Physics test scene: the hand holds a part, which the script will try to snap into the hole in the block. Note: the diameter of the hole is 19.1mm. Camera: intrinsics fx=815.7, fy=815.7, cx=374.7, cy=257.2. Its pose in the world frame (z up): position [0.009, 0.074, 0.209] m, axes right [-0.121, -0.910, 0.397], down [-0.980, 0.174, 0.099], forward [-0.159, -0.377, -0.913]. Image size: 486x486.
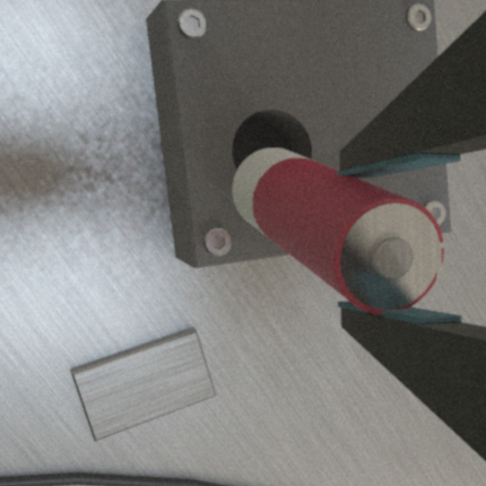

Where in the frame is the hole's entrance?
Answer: [272, 151]
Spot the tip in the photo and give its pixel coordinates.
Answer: [272, 188]
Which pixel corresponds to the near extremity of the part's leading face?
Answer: [231, 189]
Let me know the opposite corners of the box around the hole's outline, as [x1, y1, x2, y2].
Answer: [232, 109, 312, 192]
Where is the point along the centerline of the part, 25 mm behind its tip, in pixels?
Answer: [308, 209]
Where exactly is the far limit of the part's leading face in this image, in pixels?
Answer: [311, 188]
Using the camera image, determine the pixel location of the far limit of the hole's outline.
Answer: [312, 151]
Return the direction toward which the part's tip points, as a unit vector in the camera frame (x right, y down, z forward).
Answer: [-0.39, -0.23, 0.89]
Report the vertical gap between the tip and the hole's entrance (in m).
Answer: 0.0073 m
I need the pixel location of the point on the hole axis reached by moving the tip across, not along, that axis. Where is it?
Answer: [282, 150]
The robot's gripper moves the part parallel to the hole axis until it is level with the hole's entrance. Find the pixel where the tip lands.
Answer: [263, 188]
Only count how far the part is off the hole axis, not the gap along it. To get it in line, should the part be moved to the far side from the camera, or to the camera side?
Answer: To the far side from the camera, 2.3 mm.
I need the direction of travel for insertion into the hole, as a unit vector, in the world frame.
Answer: [0.00, 0.00, -1.00]
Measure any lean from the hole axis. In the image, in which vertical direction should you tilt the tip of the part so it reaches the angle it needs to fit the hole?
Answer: Down
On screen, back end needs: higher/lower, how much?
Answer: Higher, 8°
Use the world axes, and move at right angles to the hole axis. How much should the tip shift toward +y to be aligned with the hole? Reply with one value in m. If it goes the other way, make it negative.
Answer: -0.0034
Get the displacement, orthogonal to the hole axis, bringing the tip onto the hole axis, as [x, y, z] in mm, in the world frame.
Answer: [8.0, -3.4, 0.0]
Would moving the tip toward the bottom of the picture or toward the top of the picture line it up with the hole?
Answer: up
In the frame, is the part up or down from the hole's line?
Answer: It's down from the line in the frame.
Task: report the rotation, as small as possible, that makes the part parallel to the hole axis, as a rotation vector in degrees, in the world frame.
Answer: [1, 8, 0]
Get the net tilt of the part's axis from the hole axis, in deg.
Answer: 8 degrees
